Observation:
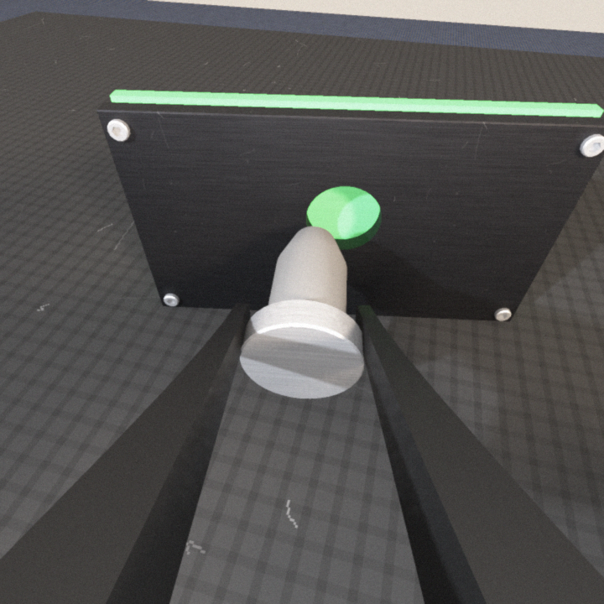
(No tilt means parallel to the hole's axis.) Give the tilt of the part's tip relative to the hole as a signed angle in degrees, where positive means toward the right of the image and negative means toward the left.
+2°
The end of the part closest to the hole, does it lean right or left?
It leans right.
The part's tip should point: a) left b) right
a
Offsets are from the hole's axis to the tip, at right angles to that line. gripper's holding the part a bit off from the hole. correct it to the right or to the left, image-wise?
to the right
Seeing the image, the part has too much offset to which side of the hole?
The left
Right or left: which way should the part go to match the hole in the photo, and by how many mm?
Right, 10 mm
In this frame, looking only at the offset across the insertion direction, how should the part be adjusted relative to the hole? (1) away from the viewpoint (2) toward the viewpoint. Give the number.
2
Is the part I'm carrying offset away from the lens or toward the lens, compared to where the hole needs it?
It's offset away from the lens.
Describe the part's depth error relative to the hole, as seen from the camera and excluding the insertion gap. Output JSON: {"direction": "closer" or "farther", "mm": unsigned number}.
{"direction": "farther", "mm": 4}
